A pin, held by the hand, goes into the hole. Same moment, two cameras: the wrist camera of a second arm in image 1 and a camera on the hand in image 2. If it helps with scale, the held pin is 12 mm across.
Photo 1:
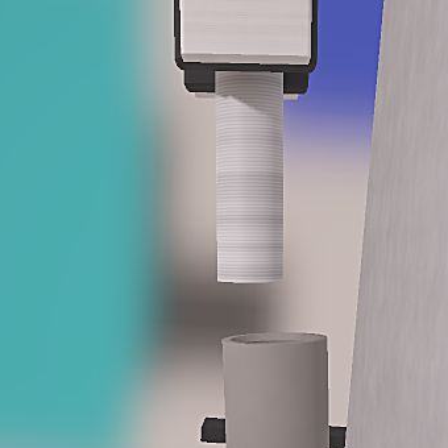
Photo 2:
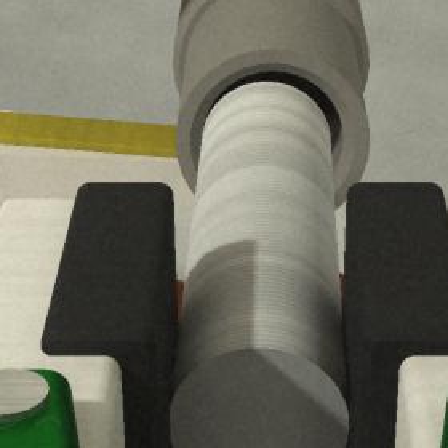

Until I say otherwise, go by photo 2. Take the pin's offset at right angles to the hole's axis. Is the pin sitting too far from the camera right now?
No
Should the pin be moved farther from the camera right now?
Yes
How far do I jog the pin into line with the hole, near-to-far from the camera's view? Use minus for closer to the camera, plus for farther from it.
+4.3 mm
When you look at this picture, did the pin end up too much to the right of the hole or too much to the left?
left
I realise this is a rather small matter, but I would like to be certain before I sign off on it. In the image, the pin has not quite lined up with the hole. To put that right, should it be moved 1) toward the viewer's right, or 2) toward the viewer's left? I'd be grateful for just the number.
1
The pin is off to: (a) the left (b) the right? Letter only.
a
